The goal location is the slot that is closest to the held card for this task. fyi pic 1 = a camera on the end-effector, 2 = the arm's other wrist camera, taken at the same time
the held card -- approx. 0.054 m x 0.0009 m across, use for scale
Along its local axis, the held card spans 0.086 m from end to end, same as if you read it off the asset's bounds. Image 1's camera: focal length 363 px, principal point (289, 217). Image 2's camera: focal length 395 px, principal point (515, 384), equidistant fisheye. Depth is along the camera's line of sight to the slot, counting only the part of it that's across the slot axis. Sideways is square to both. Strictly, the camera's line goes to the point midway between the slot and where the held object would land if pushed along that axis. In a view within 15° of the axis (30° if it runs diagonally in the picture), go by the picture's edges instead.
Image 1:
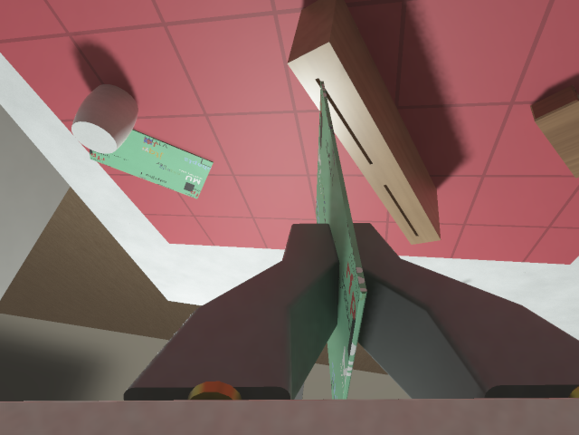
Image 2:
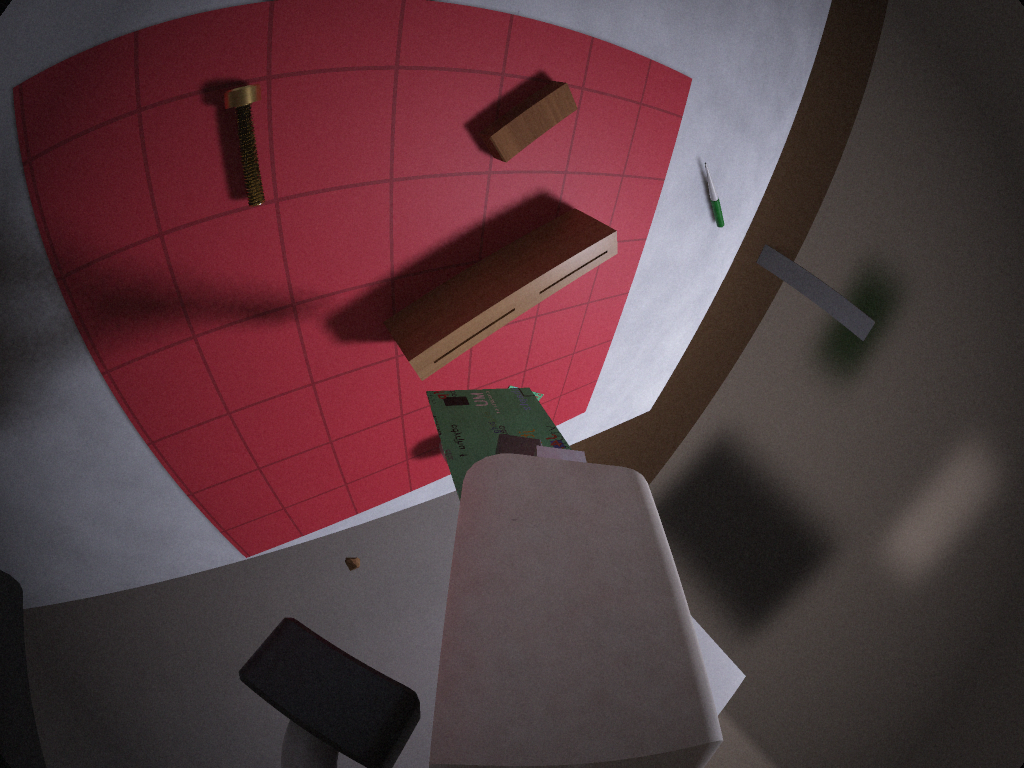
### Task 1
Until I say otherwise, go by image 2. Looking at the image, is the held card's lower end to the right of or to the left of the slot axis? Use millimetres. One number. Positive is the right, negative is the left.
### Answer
-17.1

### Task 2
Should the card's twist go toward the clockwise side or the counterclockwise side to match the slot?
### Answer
counterclockwise

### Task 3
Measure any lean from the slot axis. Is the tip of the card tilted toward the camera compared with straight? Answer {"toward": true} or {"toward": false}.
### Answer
{"toward": false}

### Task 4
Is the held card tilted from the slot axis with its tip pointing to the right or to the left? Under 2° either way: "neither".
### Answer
Right

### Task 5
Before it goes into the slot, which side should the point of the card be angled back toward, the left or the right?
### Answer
It should be angled back toward the left.

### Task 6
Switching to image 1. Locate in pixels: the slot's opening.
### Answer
(347, 126)

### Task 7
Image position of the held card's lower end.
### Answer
(319, 154)

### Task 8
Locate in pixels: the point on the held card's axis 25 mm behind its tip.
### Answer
(324, 194)

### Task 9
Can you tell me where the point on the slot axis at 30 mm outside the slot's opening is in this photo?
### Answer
(341, 177)

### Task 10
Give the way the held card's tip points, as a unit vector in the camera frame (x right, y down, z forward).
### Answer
[0.00, -0.64, 0.77]

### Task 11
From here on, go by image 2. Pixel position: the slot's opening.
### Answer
(475, 334)

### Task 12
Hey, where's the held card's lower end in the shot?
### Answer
(479, 389)

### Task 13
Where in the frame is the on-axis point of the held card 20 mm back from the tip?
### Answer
(491, 413)

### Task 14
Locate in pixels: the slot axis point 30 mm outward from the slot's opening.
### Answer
(504, 367)

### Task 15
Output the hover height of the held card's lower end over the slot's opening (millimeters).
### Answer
32.2

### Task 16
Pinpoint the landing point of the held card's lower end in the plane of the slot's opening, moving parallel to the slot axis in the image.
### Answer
(449, 352)

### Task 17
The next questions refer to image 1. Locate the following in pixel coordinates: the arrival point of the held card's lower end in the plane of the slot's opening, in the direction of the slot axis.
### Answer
(327, 97)

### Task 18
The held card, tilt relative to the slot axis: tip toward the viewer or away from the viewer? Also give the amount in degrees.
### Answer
18° away
